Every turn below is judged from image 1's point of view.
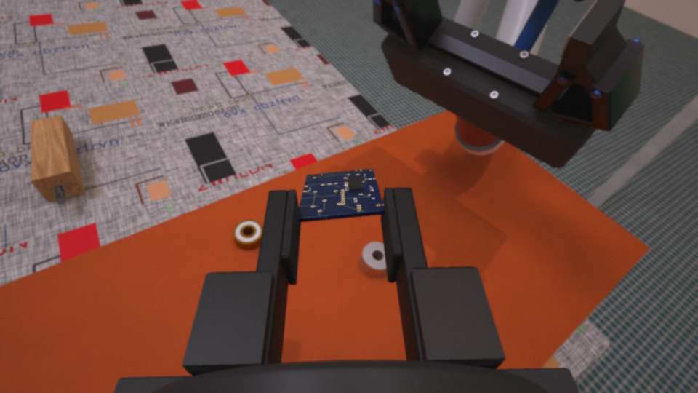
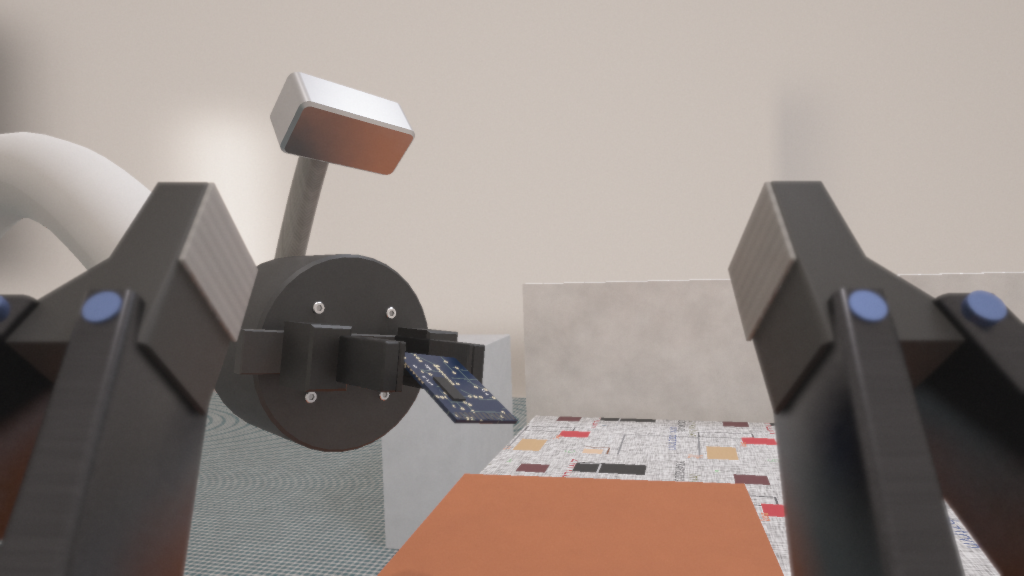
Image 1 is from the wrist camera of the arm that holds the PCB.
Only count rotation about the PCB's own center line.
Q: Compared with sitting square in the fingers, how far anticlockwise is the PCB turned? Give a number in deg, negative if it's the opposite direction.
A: 5
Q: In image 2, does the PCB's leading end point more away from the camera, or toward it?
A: toward
